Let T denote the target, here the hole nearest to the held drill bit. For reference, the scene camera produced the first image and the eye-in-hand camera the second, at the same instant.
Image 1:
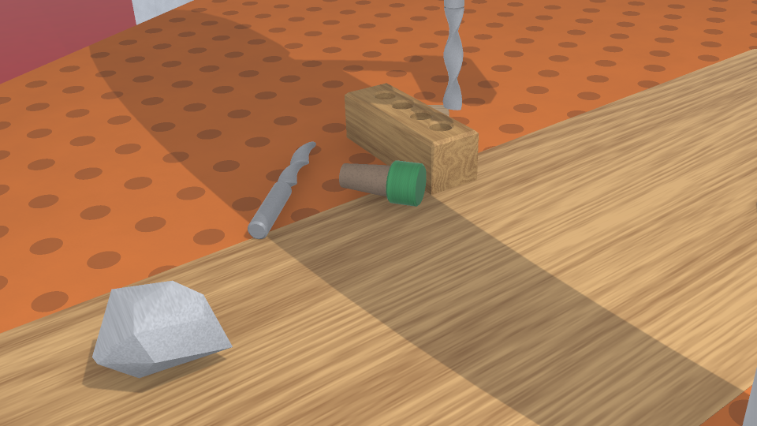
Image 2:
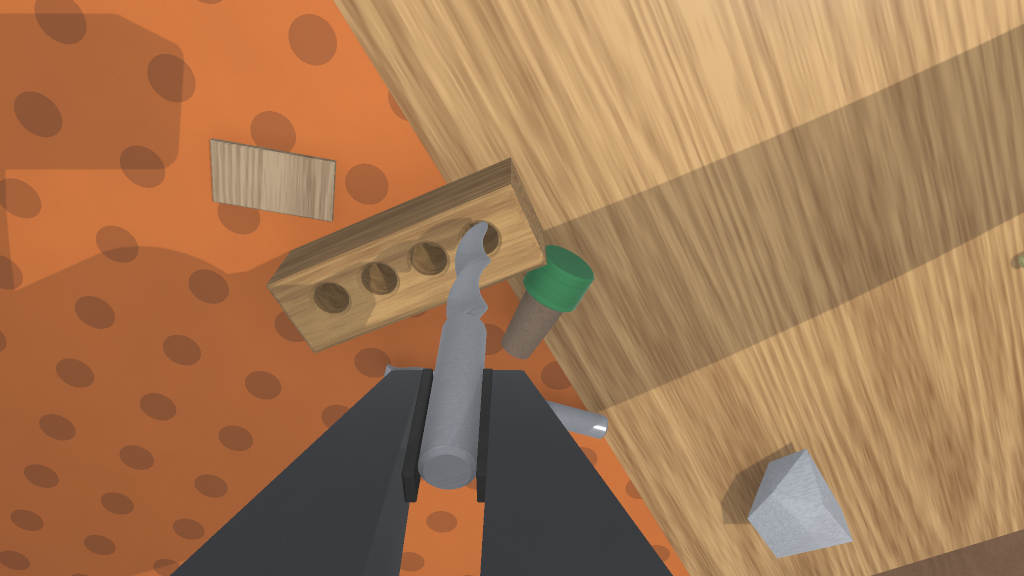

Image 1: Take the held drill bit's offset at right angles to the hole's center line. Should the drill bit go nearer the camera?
Yes
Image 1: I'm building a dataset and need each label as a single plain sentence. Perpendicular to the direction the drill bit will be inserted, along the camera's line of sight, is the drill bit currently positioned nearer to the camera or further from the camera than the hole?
It is positioned further from the camera.
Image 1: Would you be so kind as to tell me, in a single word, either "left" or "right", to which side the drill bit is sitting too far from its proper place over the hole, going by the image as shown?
right
